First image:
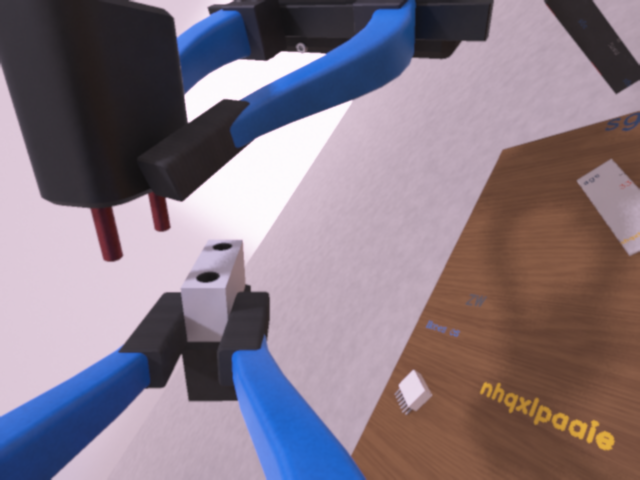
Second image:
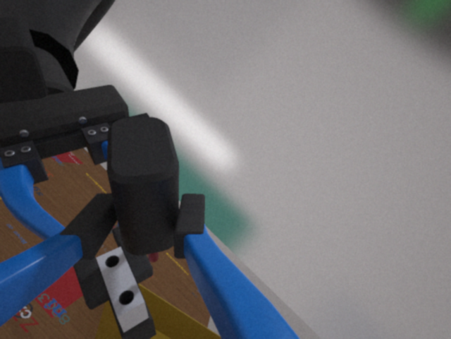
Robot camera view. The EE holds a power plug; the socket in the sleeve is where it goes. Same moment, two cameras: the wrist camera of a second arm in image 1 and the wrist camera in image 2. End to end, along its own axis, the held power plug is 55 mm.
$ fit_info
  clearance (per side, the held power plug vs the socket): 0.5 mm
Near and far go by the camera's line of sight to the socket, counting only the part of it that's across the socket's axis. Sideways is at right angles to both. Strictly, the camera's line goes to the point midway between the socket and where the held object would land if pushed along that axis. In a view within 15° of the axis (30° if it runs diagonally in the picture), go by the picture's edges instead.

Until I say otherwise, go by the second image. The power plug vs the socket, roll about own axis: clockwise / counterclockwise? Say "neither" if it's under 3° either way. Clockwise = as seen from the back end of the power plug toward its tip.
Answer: clockwise
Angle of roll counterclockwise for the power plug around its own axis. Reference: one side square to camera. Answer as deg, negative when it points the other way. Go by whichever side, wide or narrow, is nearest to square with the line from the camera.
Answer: 1
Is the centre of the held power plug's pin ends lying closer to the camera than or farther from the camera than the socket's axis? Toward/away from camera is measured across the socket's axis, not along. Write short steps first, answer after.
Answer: The second image: tip at (151, 240), socket at (119, 278)
The first image: tip at (140, 243), socket at (215, 260)
Let g be the gap along the axis, d the offset away from the second image's camera, and s the offset to the right in the second image
s ≈ 16.6 mm
In the second image it looks 9.3 mm out along the axis: 0.5 g + 0.86 d - 0.11 s = 9.3
In the first image it looks 6.6 mm out along the axis: 0.9 g - 0.41 d + 0.18 s = 6.6
Solving: g = 7.8 mm, d = 8.4 mm
Answer: farther
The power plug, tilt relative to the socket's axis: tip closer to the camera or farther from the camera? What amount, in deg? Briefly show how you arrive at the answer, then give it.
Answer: Tip at (151, 240)
50 mm back along its center line: (142, 153)
If it were straight, that would be at (138, 154)
The difference has a component of 0.4 px farther from the camera
At about 1.84 px/mm, that's 0.4 / 1.84 = 0.2 mm
Its back end leans asin(0.2 / 50) = 0° that way
Answer: 0°
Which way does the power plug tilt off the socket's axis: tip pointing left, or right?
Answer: left
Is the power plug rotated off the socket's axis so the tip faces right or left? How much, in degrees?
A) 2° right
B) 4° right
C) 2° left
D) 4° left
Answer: C
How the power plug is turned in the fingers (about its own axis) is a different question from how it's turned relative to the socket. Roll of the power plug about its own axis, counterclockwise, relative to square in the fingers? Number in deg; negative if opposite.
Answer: 15
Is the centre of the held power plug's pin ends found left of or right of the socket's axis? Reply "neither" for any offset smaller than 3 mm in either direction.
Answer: right
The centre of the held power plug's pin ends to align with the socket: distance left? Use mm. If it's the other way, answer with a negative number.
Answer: 16.6
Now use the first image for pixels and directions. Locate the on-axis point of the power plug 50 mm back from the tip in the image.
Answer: (95, 27)
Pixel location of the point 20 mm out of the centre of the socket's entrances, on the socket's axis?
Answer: (209, 193)
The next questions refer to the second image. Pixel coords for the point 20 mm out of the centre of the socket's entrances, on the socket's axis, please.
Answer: (110, 253)
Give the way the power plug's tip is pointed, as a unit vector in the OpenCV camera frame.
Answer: [-0.12, 0.77, 0.63]
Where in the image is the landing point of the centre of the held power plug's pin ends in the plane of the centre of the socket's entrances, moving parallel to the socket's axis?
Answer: (152, 249)
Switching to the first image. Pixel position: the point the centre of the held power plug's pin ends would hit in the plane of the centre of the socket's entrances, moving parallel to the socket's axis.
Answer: (145, 269)
